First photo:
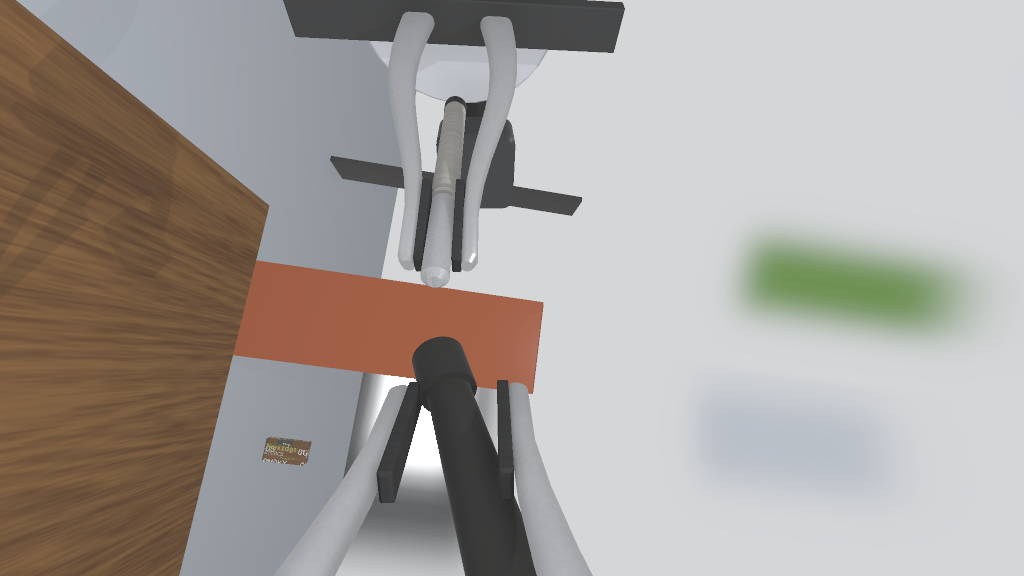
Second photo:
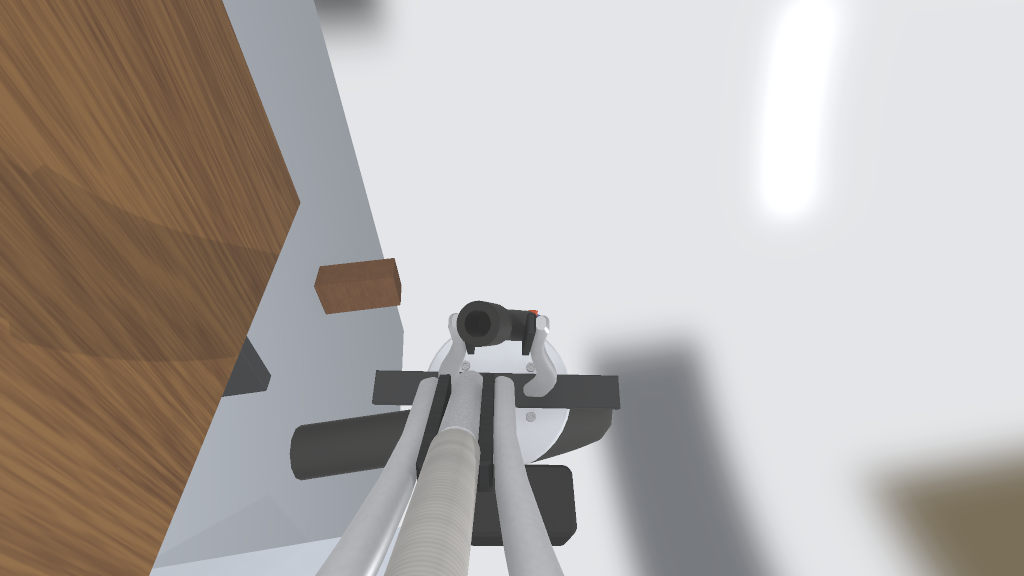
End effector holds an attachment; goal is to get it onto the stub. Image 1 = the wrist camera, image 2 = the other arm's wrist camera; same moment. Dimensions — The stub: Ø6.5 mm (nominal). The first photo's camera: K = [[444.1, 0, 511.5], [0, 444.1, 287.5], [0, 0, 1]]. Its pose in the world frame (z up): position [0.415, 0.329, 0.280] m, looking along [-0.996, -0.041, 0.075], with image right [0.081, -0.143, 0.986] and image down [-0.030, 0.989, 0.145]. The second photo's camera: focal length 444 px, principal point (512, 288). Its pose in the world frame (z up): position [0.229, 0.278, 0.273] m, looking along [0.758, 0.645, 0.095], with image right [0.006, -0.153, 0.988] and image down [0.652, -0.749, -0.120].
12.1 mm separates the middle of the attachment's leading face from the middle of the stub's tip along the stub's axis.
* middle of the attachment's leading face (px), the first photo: (437, 356)
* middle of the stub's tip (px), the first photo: (434, 282)
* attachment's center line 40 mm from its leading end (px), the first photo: (491, 531)
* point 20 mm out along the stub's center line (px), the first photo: (425, 356)
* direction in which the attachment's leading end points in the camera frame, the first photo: [-0.33, -0.53, 0.78]
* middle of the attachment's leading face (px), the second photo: (477, 323)
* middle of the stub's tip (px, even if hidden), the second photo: (470, 382)
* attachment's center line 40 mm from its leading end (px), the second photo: (518, 325)
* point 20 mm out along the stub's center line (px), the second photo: (475, 358)
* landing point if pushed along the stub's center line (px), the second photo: (474, 334)
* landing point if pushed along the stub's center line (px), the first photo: (442, 314)
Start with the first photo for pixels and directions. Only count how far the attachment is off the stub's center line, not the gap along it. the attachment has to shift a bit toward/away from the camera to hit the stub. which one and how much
toward, 10.6 mm
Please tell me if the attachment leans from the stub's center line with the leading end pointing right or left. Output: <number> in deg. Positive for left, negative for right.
15
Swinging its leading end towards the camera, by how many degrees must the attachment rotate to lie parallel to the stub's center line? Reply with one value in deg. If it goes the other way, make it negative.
14
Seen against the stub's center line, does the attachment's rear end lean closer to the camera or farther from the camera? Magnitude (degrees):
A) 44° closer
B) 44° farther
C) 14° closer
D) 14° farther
C
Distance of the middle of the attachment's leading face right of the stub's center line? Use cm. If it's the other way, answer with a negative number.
0.25
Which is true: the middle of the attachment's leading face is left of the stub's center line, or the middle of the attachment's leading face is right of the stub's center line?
right
